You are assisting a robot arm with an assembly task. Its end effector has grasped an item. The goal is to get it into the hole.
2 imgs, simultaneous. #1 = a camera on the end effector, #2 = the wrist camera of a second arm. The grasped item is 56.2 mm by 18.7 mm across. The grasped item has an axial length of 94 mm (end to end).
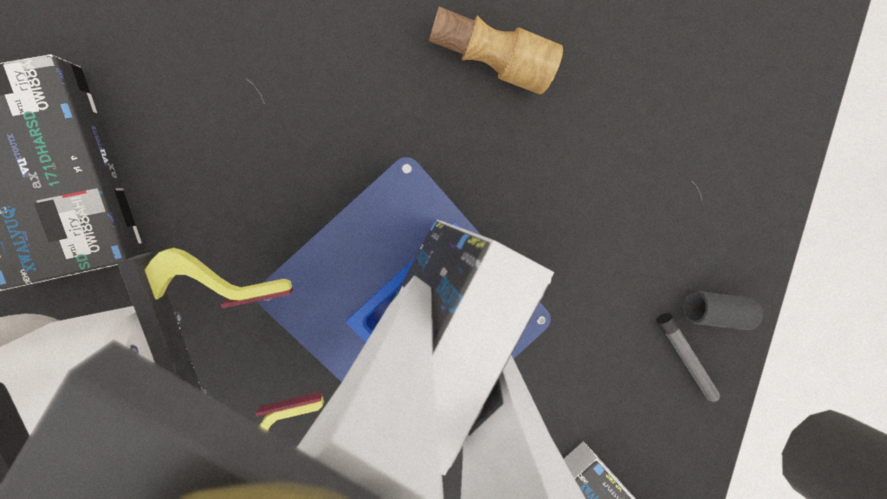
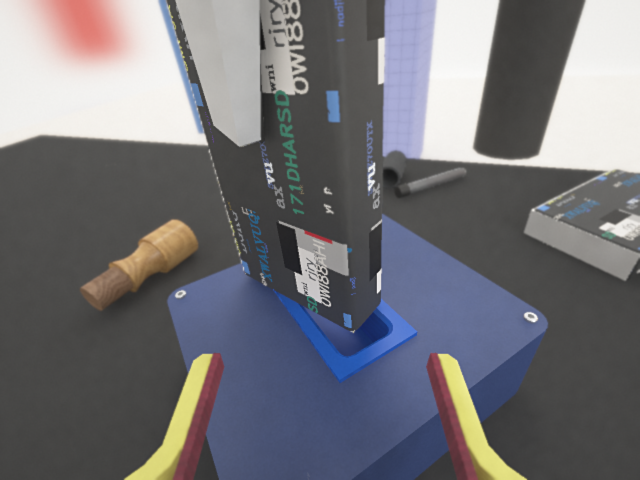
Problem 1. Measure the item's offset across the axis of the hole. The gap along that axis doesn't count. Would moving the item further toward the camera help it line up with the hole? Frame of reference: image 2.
Yes
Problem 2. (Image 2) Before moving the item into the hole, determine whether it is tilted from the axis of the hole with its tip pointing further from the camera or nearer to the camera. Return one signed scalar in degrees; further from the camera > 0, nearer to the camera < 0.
-1
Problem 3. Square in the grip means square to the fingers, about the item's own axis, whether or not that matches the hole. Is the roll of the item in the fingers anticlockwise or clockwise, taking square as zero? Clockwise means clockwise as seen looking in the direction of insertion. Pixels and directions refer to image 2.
anticlockwise
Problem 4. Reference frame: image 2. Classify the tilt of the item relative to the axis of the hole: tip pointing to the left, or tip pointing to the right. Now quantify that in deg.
0°
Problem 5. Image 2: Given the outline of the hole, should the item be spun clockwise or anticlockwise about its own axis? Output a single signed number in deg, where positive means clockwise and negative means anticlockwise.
20
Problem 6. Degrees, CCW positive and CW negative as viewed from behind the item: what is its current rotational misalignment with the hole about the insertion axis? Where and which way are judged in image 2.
20°
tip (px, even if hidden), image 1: (424, 281)
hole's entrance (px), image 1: (422, 295)
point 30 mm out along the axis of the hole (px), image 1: (428, 314)
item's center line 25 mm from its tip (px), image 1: (431, 294)
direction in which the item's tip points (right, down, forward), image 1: [-0.15, -0.12, 0.98]
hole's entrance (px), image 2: (324, 291)
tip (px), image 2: (307, 287)
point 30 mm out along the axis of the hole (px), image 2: (316, 225)
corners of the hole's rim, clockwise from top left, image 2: (271, 263), (309, 247), (393, 328), (344, 357)
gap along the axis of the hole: 0.7 mm
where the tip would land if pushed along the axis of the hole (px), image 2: (308, 288)
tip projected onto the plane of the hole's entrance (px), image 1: (424, 281)
